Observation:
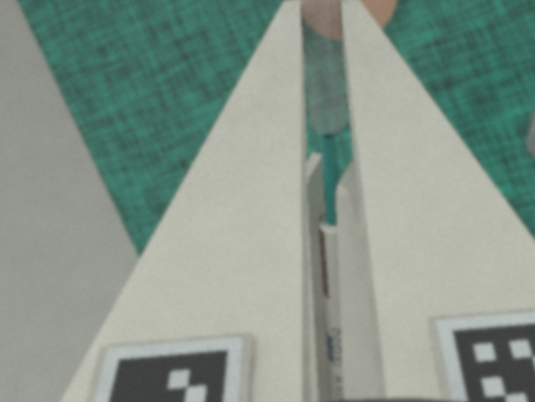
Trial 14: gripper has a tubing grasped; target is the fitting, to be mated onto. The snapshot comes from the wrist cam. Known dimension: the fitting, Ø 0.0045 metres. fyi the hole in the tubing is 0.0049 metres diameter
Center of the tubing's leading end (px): (328, 123)
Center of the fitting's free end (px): (328, 135)
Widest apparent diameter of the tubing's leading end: 37 px
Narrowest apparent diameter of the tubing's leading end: 23 px
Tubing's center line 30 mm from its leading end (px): (321, 12)
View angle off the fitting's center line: 52°
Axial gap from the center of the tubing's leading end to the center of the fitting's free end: 8.2 mm
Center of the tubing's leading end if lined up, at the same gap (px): (326, 108)
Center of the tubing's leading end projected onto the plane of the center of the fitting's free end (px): (330, 150)
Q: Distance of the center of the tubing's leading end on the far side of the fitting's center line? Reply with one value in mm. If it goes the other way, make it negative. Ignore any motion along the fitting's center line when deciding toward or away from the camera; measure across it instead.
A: -5.7
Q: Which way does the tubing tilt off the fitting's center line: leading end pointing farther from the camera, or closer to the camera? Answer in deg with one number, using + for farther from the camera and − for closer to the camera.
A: -1
